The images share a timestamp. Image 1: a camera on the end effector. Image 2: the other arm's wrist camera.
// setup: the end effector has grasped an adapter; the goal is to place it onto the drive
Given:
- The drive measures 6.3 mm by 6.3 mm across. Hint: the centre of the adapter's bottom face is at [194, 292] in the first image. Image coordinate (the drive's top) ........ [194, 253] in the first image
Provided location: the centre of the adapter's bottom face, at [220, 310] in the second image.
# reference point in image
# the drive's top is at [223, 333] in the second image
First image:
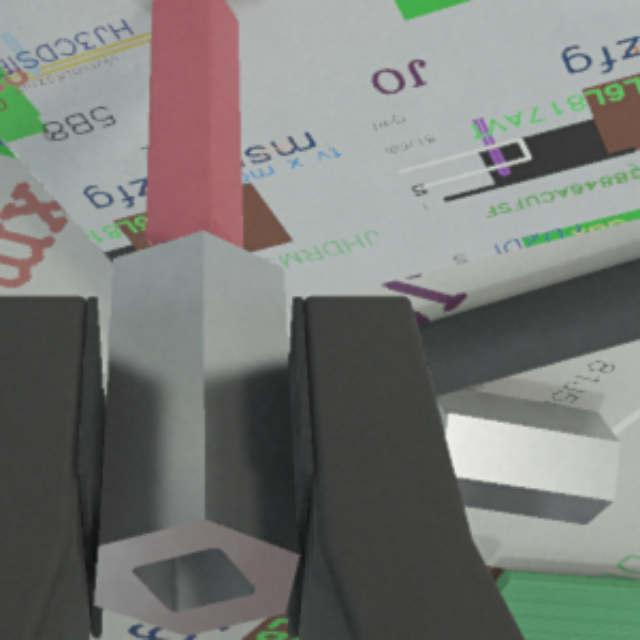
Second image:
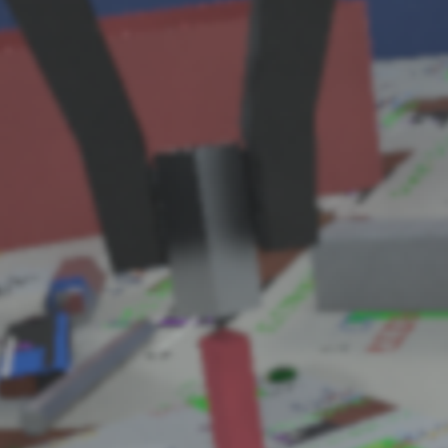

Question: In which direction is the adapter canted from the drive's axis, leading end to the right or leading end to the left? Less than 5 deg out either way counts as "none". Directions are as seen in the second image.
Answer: none
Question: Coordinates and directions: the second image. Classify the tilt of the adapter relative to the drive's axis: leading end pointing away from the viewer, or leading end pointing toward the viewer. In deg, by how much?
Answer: 6 deg toward
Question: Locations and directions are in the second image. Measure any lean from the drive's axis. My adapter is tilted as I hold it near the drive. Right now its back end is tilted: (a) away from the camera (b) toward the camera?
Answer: a
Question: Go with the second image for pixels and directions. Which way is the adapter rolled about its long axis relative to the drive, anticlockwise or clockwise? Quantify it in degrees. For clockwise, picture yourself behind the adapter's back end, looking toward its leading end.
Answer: 0 deg
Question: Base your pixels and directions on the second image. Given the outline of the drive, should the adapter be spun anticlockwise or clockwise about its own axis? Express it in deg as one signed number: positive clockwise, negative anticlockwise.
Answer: 0
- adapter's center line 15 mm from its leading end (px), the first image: [194, 449]
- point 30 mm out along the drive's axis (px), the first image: [193, 606]
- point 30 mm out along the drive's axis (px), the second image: [196, 145]
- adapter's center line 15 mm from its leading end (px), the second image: [206, 215]
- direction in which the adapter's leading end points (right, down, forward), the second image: [0.13, 0.98, 0.18]
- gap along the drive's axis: 3.9 mm
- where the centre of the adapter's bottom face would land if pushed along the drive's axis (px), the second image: [223, 333]
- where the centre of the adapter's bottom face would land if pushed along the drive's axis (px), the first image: [194, 253]
